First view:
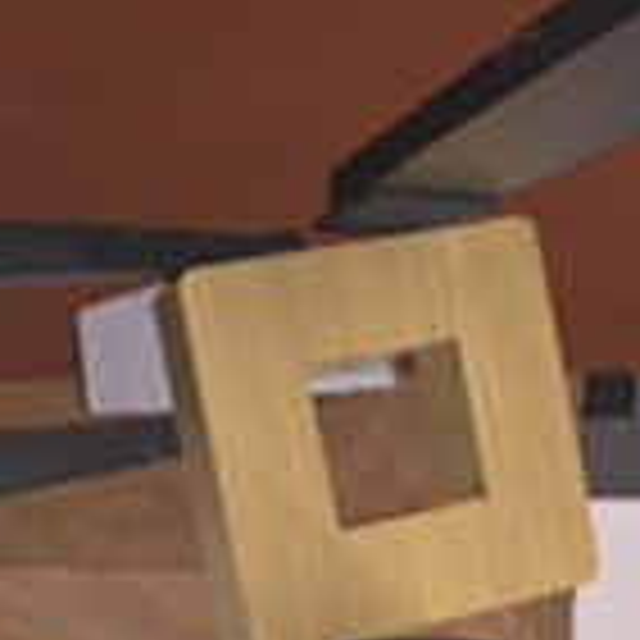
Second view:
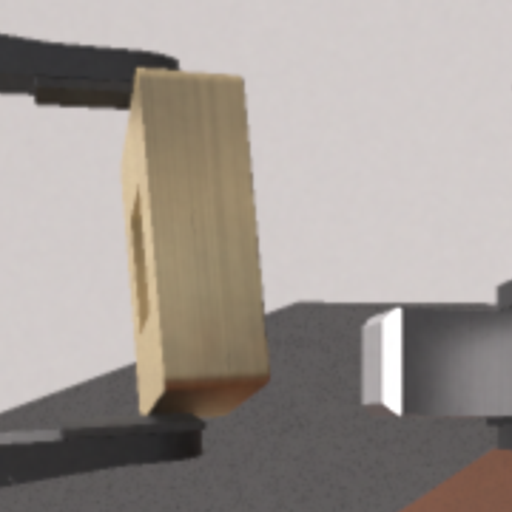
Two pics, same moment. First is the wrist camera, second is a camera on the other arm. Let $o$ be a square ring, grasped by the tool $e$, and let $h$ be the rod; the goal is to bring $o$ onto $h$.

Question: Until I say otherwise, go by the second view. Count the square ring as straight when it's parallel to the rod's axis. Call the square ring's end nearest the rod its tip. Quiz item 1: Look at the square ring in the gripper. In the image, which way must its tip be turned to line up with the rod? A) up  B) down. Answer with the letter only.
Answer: B
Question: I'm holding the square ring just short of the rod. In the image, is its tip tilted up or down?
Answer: Up
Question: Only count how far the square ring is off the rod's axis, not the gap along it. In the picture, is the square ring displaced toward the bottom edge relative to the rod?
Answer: No
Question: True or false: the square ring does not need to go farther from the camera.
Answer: False
